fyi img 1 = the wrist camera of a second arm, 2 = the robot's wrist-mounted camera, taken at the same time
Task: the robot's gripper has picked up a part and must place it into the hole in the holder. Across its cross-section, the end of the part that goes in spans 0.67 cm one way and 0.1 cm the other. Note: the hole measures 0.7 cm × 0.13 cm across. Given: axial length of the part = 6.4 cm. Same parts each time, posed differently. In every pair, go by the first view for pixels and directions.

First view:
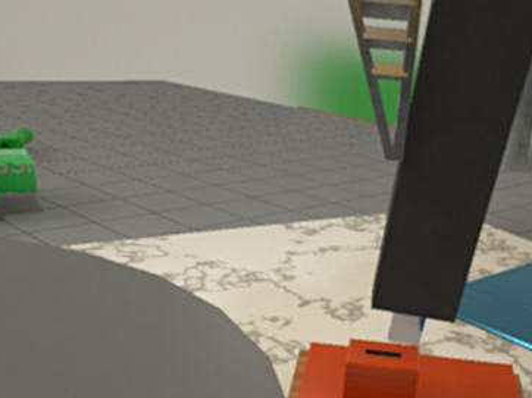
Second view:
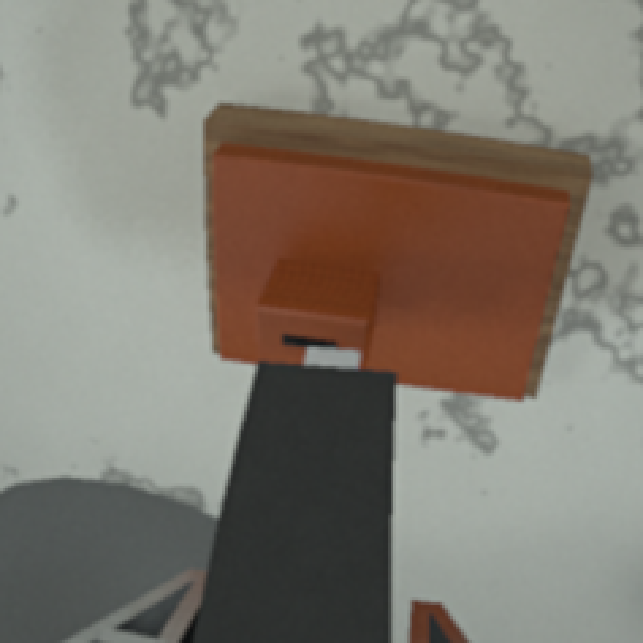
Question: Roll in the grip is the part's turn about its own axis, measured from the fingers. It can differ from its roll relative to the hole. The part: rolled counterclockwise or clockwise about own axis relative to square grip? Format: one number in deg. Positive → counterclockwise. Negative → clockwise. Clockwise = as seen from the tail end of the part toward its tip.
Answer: 0.1
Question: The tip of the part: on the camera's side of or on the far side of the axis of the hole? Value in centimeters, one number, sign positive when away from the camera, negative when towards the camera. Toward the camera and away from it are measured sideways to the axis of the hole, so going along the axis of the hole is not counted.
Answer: 0.1
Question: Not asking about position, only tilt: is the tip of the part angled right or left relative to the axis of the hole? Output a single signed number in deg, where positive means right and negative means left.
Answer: -4.5
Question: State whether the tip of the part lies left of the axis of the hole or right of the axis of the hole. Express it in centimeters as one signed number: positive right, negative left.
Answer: 0.4
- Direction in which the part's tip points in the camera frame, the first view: [-0.15, 0.82, 0.55]

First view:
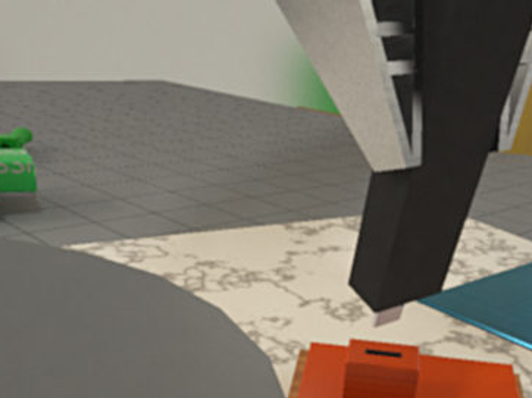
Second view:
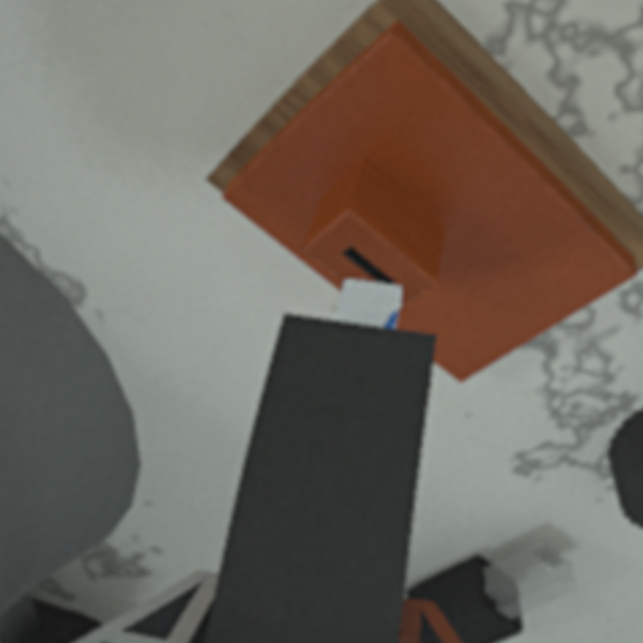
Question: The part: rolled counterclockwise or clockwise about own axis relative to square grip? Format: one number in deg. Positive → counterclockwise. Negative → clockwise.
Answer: 0.2
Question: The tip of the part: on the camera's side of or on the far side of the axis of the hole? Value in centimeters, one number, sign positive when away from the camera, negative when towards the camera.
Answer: 0.3
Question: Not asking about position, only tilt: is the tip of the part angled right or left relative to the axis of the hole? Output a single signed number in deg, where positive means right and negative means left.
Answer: -6.1
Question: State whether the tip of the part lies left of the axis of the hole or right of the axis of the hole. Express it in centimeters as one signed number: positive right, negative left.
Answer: 0.0
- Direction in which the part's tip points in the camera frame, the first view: [-0.15, 0.71, 0.69]

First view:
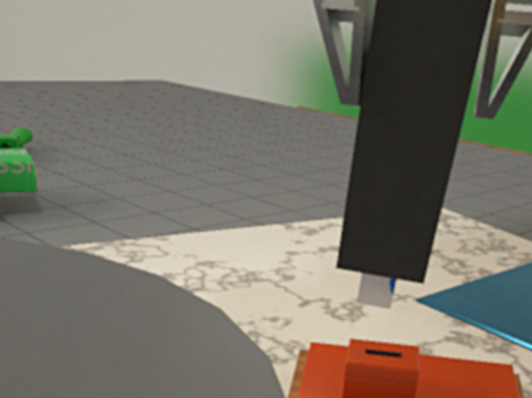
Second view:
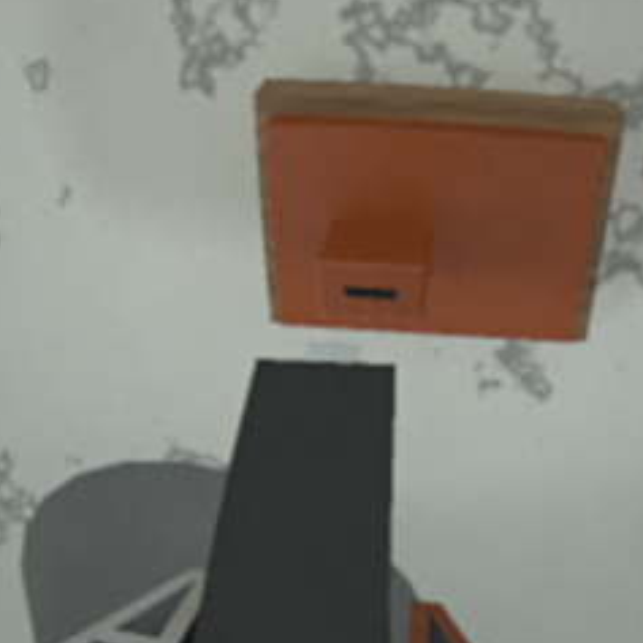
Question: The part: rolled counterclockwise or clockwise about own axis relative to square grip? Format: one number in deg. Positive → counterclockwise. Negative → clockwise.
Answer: 2.6
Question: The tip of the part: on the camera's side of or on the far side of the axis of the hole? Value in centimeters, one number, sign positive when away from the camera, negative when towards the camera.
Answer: 0.0
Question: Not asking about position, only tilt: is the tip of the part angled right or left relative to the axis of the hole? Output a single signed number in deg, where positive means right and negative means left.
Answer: -3.7
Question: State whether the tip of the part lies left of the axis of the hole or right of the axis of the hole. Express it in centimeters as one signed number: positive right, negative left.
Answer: -0.3
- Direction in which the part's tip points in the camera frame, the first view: [-0.13, 0.80, 0.58]
